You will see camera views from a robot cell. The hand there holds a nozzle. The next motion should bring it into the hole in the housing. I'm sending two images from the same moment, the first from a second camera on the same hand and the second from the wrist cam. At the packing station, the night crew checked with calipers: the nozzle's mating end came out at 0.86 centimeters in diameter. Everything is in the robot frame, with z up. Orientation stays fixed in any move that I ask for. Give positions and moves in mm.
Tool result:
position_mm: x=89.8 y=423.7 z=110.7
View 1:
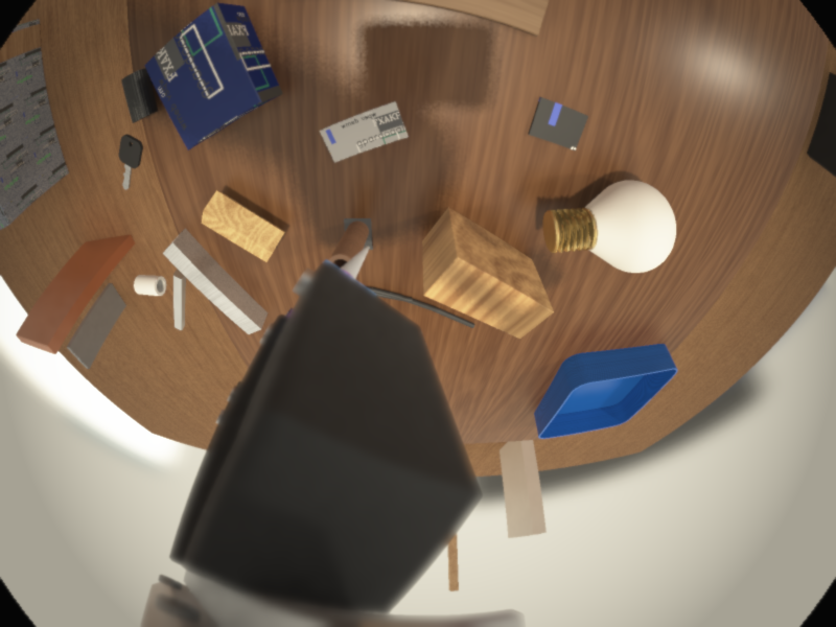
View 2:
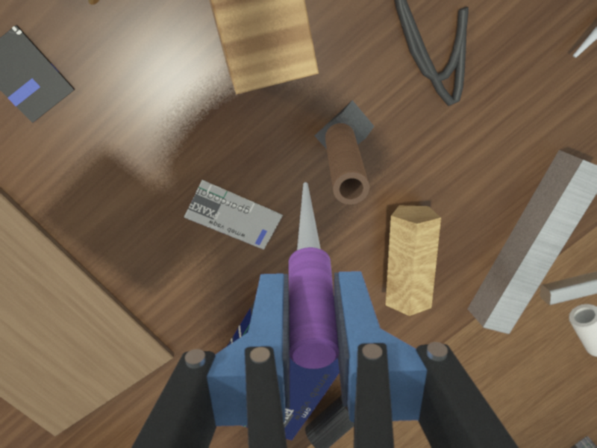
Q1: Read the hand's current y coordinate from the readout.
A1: 423.7 mm
